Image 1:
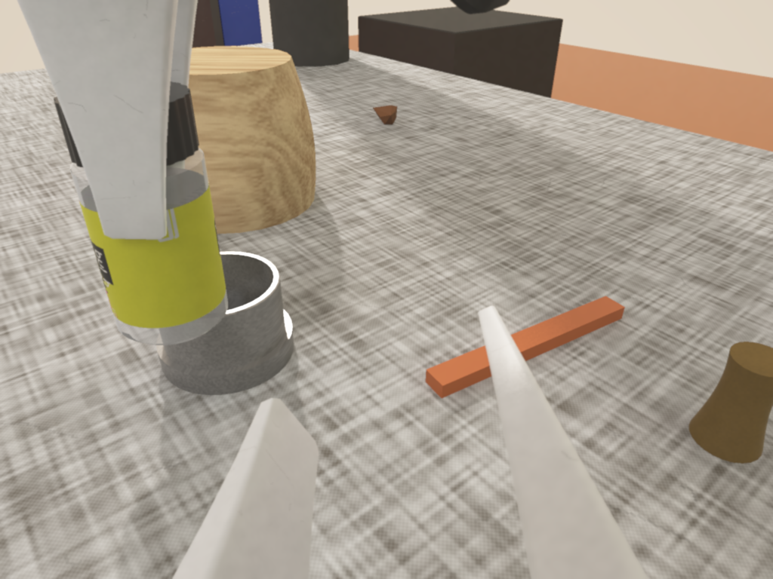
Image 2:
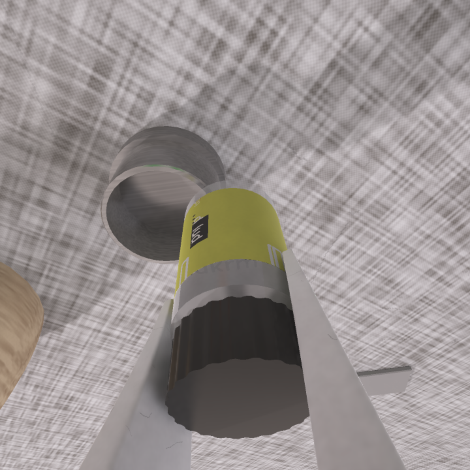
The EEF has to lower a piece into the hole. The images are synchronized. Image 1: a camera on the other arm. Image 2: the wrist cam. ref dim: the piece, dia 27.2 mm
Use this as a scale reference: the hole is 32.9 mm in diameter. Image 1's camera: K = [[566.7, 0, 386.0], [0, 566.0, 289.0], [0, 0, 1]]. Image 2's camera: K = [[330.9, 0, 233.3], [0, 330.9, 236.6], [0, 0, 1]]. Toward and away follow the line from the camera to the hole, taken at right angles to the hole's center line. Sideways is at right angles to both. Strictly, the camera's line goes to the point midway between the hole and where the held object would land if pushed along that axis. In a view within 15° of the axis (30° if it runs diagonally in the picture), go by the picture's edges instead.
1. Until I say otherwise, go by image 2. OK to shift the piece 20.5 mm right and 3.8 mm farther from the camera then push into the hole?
No. That move goes the wrong way. Shift the piece 20.5 mm left and 3.8 mm farther from the camera. Then slide it straight in.
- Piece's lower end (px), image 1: x=174, y=317
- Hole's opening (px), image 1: x=216, y=281
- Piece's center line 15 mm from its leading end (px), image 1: x=163, y=267
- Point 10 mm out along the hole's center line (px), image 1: x=210, y=250
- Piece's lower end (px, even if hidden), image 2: x=230, y=217
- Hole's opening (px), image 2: x=162, y=220
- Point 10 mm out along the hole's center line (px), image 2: x=157, y=240
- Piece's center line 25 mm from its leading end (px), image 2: x=234, y=274
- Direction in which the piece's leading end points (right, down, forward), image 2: [-0.05, -0.59, 0.80]
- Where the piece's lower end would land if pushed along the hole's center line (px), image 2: x=230, y=215
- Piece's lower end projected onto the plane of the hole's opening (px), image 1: x=175, y=321
